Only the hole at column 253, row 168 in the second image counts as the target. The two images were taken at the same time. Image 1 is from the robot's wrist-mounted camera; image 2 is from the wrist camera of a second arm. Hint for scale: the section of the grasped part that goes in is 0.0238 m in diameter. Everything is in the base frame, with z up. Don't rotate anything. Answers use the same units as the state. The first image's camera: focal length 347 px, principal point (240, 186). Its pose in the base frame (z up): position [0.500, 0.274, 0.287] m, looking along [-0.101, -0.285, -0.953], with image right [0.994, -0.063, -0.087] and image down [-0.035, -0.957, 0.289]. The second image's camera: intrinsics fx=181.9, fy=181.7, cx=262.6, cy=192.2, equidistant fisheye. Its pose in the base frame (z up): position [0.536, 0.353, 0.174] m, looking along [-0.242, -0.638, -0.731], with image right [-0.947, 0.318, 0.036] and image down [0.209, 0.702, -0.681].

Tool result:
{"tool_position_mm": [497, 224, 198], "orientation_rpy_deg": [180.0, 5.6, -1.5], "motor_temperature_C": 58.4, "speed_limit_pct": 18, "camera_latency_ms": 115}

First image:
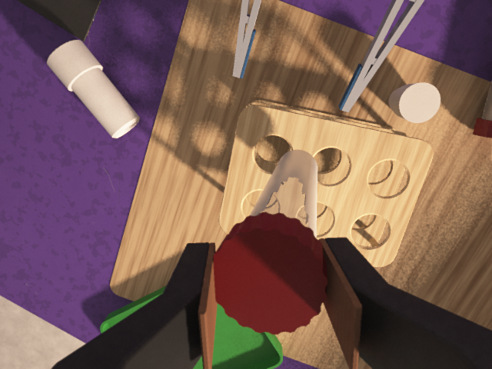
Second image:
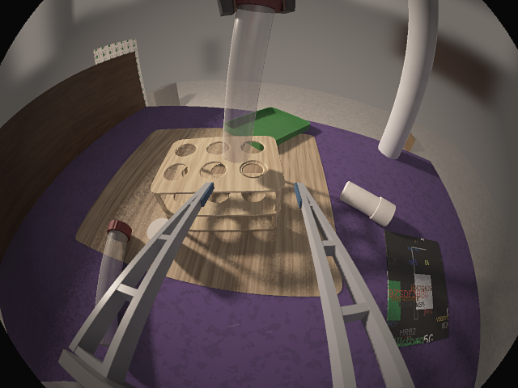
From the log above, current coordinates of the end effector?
[497, 224, 198]
